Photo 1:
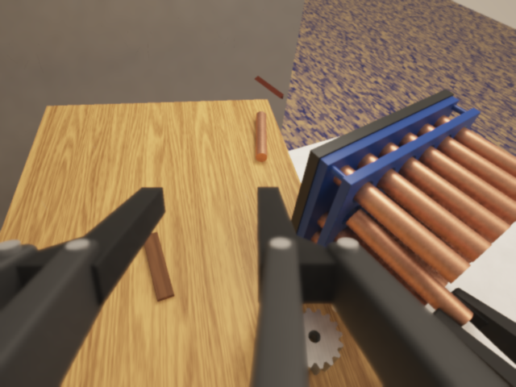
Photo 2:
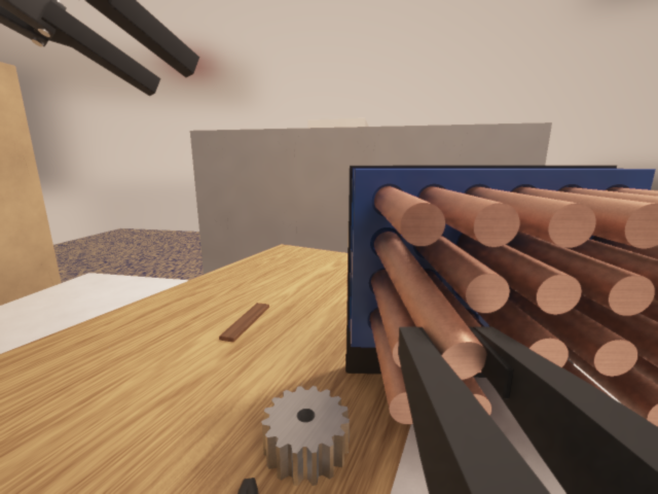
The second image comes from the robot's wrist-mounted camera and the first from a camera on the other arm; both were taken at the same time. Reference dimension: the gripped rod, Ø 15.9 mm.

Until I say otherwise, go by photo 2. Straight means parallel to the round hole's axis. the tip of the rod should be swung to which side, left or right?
right
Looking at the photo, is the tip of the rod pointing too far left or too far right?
It's pointing too far left.
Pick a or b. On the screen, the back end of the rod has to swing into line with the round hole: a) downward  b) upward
b
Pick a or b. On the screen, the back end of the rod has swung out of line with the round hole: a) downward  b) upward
a
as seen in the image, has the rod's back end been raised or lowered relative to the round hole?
it's been lowered.
